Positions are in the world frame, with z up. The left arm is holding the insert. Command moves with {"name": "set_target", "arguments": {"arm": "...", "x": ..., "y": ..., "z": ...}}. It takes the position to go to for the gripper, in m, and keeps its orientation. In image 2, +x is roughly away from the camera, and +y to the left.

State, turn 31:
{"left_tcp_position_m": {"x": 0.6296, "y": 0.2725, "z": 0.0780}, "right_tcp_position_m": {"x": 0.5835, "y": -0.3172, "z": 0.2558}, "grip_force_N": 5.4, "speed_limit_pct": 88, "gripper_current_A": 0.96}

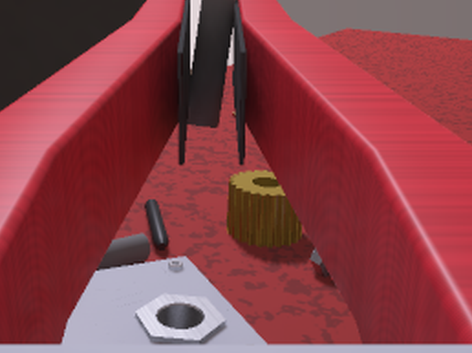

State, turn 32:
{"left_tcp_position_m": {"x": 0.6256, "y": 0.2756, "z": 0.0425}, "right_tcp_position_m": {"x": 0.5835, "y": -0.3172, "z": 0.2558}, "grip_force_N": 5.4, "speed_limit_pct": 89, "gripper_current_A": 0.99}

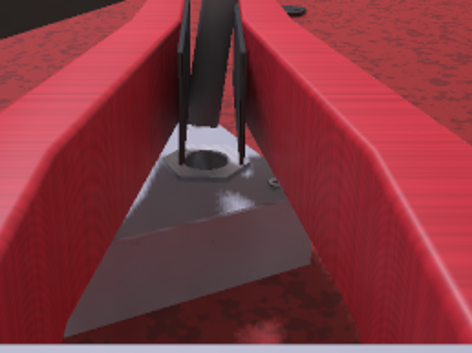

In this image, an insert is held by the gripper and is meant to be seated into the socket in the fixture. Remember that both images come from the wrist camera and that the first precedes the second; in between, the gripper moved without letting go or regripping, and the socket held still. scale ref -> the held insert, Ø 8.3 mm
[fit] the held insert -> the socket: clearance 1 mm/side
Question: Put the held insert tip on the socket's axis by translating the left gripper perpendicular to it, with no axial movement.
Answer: {"name": "set_target", "arguments": {"arm": "left", "x": 0.6214, "y": 0.2749, "z": 0.0425}}
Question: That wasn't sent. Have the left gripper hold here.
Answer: {"name": "set_target", "arguments": {"arm": "left", "x": 0.6256, "y": 0.2756, "z": 0.0425}}
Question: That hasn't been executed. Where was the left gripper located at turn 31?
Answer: {"x": 0.6296, "y": 0.2725, "z": 0.0780}
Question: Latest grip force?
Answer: 5.4 N
